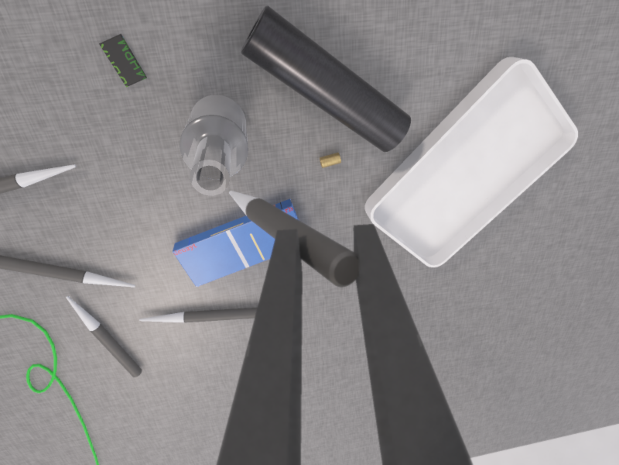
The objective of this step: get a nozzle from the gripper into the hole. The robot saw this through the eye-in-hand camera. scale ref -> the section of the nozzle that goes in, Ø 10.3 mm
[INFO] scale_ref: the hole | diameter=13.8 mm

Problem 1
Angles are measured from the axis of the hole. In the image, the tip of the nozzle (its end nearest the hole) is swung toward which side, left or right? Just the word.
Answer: left
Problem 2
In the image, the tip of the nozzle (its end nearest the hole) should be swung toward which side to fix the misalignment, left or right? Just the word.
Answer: right
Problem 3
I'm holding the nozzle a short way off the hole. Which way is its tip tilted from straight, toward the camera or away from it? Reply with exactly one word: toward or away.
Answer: away
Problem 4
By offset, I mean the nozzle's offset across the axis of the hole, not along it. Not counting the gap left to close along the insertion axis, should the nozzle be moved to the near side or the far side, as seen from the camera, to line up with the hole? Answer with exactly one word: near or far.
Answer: near
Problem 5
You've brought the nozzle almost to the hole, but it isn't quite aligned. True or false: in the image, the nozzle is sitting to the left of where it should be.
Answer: False
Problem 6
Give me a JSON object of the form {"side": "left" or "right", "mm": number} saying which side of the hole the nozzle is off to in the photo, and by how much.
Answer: {"side": "right", "mm": 11.3}
